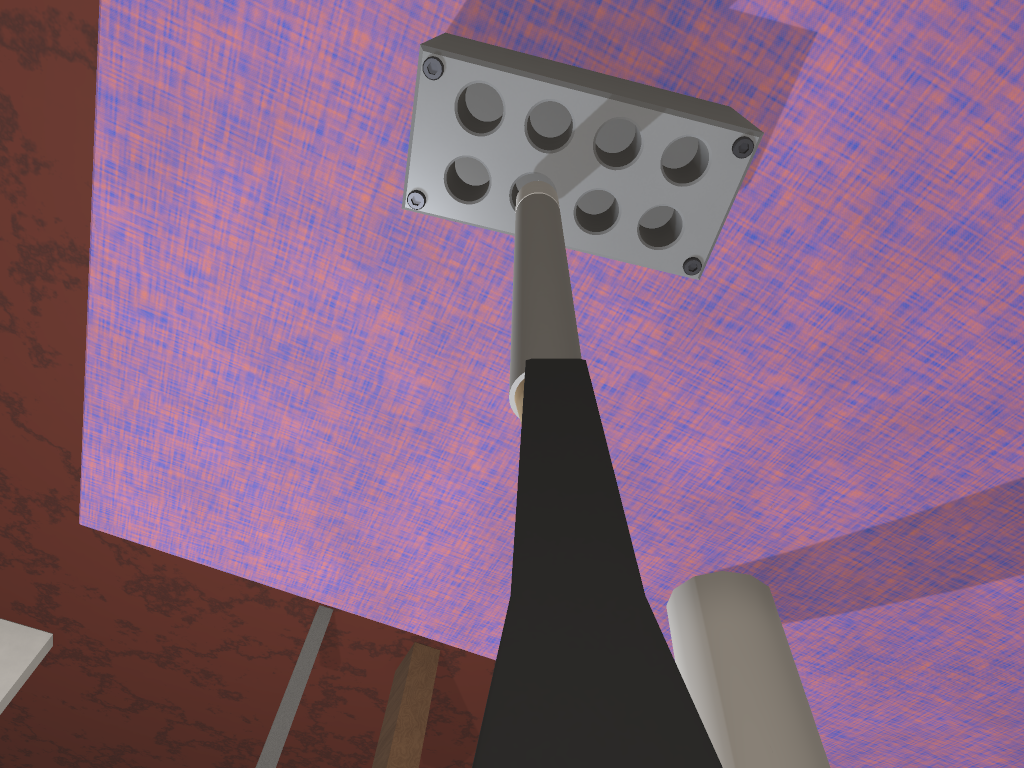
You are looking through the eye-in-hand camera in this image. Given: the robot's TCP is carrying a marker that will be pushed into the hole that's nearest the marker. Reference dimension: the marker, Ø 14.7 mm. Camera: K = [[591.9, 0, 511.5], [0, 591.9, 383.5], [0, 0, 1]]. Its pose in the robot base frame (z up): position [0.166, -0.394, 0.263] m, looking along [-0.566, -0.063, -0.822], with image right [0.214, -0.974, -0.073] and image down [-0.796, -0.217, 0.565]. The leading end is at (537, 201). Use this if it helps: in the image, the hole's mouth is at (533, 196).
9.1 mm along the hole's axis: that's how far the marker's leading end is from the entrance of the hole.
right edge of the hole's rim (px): (554, 199)
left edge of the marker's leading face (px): (519, 199)
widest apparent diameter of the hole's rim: 43 px
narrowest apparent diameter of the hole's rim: 43 px
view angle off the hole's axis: 17 deg
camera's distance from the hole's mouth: 22.3 cm
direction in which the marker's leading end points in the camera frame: [0.02, -0.58, 0.82]
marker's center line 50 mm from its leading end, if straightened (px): (530, 257)
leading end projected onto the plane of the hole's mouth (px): (538, 193)

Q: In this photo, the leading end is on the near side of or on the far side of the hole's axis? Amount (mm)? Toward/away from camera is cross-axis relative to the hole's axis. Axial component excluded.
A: near side, 1 mm

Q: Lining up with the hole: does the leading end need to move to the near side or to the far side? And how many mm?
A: far side, 1 mm

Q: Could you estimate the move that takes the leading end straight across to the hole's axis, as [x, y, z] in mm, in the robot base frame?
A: [-1.5, 1.5, 0.0]

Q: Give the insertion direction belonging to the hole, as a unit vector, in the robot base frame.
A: [0.00, 0.00, -1.00]

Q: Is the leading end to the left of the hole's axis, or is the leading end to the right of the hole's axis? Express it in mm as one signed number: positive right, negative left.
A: +2

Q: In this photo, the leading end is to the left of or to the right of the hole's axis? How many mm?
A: right, 2 mm

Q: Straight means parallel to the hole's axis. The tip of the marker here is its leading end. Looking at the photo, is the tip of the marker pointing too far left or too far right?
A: It's pointing too far left.

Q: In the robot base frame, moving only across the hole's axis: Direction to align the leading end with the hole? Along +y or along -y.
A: +y
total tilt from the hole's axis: 3 deg
